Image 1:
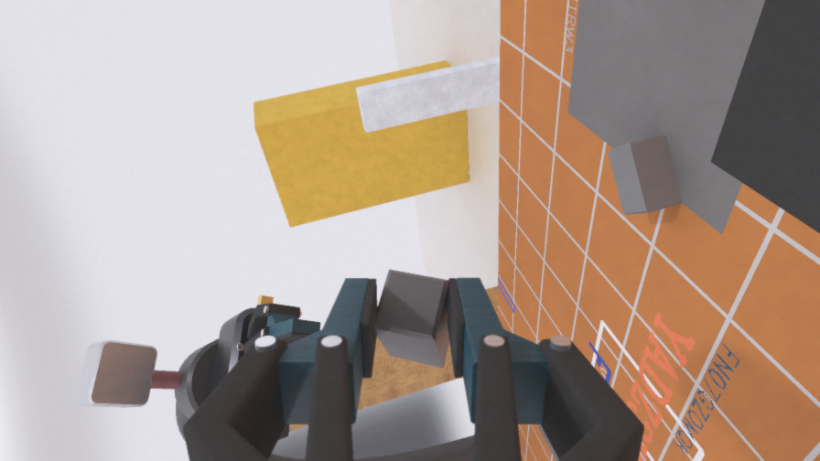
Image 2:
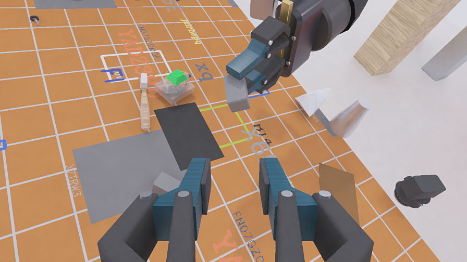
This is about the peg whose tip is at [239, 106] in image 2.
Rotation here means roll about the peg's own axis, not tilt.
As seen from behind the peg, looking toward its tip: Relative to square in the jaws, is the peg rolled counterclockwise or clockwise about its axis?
clockwise
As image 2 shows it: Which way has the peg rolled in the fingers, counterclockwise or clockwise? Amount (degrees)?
15 degrees counterclockwise
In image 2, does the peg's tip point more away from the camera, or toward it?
toward
